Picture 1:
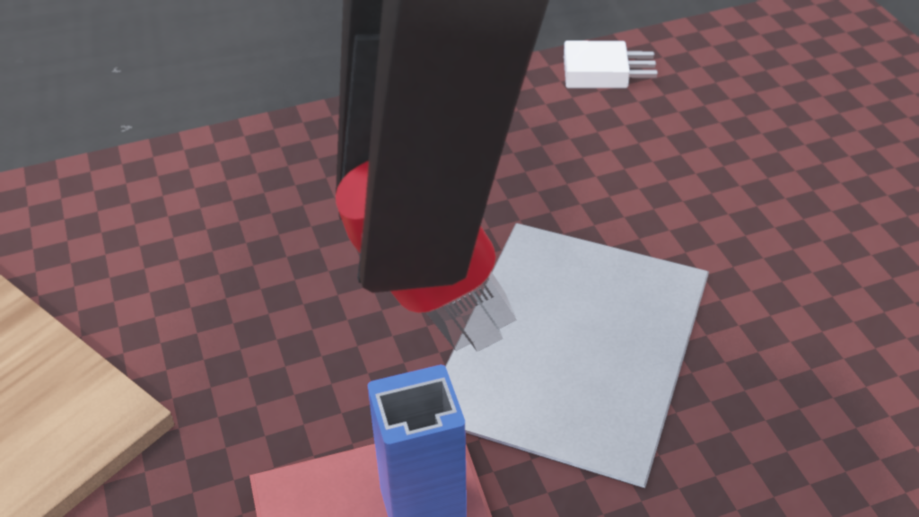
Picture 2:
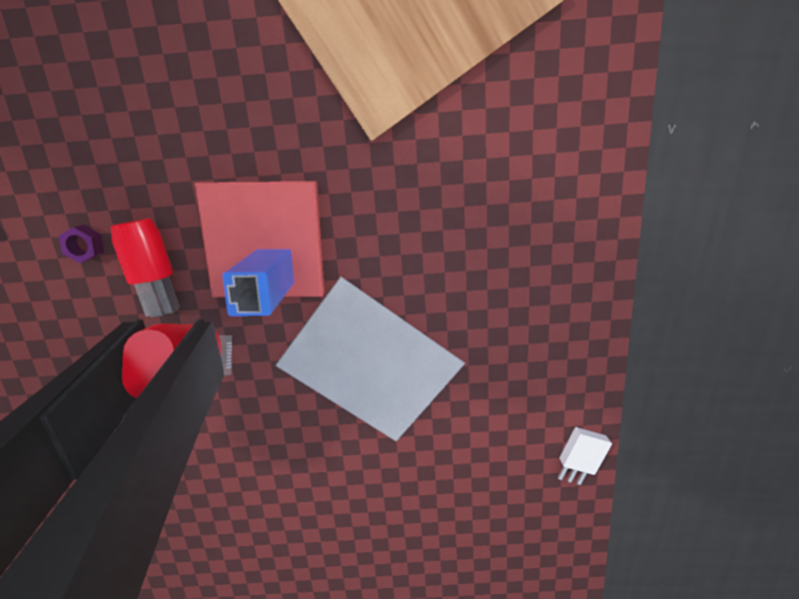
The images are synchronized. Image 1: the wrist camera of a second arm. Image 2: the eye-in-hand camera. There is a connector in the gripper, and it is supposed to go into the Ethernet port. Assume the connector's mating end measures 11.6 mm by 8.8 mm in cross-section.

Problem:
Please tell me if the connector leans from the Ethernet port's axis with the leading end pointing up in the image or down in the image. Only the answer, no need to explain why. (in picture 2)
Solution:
down
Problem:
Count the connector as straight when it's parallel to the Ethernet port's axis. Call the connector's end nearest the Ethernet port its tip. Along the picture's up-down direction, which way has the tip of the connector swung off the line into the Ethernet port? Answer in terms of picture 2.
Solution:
Downward
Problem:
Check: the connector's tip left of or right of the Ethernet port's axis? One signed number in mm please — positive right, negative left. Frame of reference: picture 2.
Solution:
-2.2
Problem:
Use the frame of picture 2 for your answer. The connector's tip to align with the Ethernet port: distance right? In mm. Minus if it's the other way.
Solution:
2.2
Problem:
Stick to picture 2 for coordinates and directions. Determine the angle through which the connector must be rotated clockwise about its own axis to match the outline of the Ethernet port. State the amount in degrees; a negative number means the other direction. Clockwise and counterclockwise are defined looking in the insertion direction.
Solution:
-1
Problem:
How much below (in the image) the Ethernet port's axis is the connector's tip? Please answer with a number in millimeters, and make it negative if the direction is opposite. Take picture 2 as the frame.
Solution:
11.9
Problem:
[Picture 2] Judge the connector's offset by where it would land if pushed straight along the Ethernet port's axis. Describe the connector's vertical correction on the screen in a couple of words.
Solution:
Move it up
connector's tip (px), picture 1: (481, 322)
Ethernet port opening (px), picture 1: (415, 403)
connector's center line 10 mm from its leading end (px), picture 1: (458, 290)
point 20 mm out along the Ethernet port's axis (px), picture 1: (410, 332)
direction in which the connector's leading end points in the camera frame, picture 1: [0.39, 0.57, 0.73]
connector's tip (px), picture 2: (220, 354)
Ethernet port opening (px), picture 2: (246, 294)
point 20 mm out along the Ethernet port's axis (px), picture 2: (224, 316)
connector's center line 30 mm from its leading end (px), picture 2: (168, 361)
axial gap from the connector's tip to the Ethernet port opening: 21.3 mm
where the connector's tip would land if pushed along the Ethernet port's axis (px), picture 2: (244, 327)
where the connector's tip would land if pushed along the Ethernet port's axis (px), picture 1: (481, 397)
